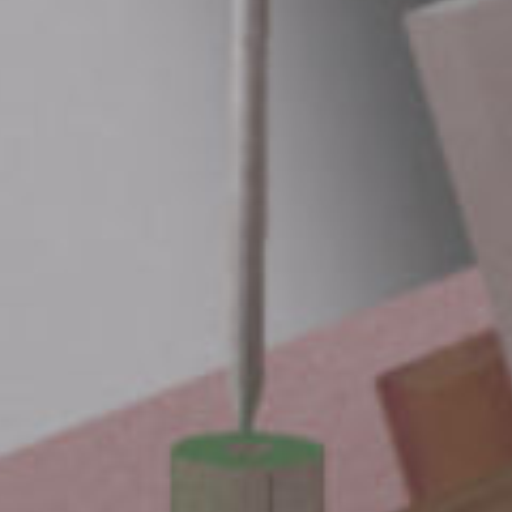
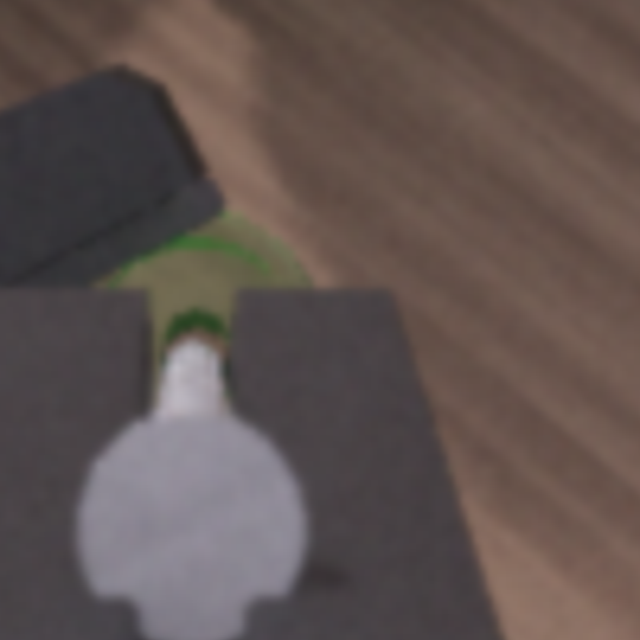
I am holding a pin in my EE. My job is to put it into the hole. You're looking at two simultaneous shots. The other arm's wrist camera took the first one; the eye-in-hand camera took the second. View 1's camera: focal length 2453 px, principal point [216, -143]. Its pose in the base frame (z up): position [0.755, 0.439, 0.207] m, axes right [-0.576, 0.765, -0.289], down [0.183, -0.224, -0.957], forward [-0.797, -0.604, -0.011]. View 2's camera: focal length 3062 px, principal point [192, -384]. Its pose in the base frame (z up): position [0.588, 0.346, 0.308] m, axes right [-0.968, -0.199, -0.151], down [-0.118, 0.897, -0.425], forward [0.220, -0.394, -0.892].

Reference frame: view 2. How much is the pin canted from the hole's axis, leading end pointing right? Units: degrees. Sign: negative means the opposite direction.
0
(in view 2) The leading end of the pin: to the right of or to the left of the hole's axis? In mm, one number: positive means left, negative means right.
0
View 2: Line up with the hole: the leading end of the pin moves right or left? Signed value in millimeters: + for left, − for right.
0
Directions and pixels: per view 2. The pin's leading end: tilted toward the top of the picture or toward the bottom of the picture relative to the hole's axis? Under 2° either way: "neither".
neither
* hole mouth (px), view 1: [248, 448]
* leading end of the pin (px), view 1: [245, 437]
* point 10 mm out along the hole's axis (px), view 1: [250, 314]
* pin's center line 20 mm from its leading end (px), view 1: [248, 169]
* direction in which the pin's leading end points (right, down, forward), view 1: [-0.01, 1.00, -0.01]
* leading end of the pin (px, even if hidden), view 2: [192, 367]
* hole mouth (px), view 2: [197, 369]
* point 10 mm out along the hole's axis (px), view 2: [197, 384]
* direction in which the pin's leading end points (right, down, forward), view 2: [0.00, 0.18, 0.98]
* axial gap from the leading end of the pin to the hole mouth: 1 mm
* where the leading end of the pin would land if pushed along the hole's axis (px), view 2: [192, 366]
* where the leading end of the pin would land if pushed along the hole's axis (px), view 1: [245, 449]
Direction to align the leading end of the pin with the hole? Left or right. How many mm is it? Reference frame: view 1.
0 mm
